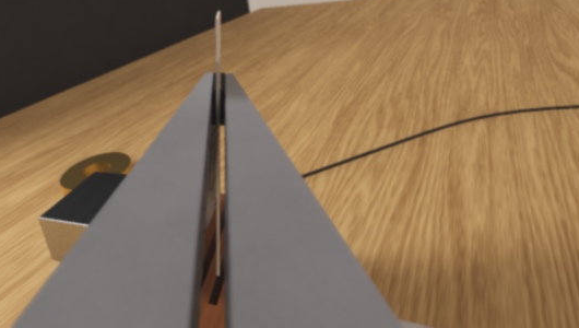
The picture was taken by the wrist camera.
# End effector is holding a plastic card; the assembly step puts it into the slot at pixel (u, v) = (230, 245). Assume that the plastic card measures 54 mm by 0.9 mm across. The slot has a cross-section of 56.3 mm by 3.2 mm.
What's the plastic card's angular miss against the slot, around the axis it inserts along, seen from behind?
13.8 degrees counterclockwise

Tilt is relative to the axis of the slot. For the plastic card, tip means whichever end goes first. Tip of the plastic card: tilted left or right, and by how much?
Right by 1.6°

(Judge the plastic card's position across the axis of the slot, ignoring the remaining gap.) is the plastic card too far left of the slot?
yes

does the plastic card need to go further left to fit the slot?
no

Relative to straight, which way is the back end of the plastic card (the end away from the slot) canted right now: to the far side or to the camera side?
Far side

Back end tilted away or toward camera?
away

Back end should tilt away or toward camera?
toward
